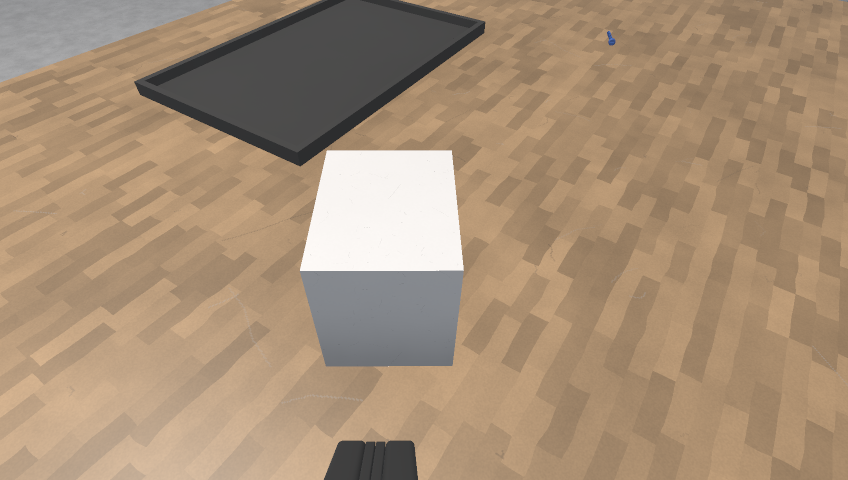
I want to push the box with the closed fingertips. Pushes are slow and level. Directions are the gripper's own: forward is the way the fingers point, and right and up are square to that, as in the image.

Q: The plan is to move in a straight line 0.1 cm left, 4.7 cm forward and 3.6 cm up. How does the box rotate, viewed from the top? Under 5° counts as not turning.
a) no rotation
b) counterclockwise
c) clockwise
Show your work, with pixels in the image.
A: The push goes from (376, 466) to (384, 285).
In the image, it goes mostly up.
The center of mass is at (389, 257). Projected to the push's height, it's at (388, 236).
The push's line passes through the center of mass.
Pushing up, through the center of mass, slides it with almost no turn.
Answer: a

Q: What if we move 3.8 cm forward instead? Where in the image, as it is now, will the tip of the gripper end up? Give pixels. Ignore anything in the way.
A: (386, 394)
